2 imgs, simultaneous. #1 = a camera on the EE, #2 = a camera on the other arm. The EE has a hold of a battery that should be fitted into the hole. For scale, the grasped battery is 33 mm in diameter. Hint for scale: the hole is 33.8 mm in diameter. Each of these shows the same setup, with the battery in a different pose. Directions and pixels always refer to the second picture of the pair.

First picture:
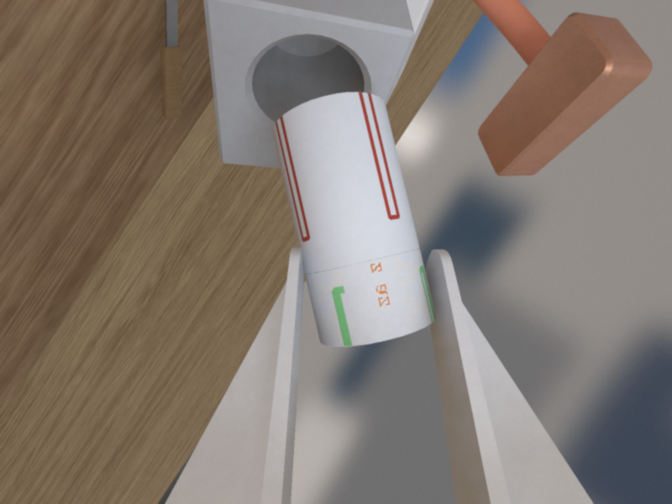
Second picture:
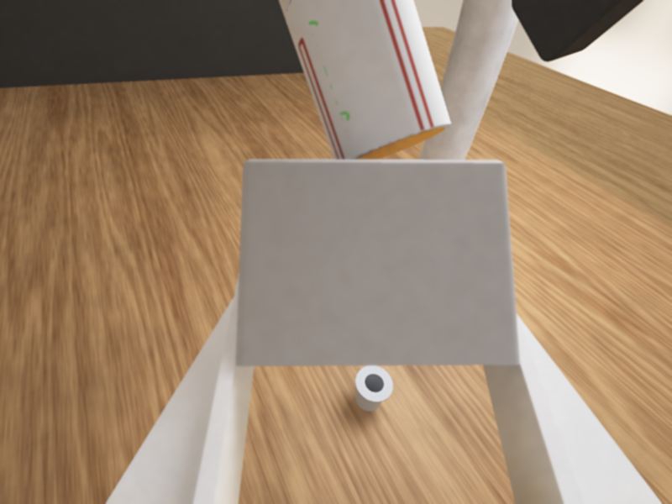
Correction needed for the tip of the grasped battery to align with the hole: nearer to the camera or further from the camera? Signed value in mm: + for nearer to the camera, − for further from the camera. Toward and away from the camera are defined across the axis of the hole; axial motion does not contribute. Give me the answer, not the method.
-5
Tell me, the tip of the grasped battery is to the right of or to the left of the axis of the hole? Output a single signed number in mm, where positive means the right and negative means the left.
2
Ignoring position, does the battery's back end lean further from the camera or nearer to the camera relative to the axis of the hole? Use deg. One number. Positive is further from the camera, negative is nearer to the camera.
-19
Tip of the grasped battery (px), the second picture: (392, 149)
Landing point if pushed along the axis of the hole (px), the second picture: (393, 186)

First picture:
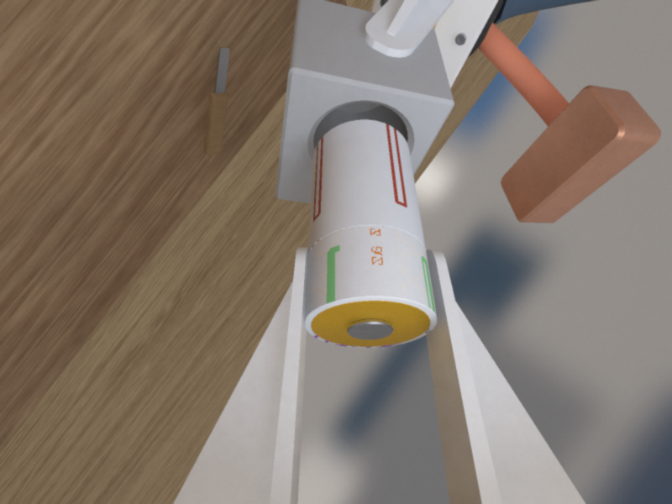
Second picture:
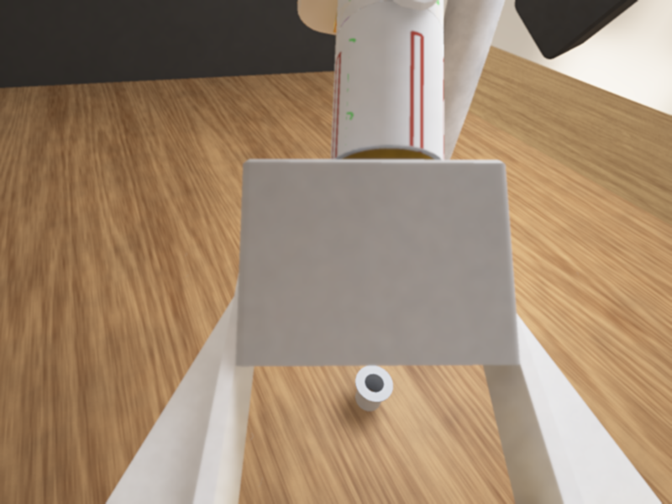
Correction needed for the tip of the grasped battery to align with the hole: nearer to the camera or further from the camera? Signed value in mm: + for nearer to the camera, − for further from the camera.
0
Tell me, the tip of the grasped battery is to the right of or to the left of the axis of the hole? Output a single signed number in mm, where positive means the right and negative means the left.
0
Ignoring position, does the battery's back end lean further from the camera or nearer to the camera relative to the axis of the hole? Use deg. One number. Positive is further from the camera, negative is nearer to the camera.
1
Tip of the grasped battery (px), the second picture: (385, 170)
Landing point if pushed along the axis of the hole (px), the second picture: (386, 192)
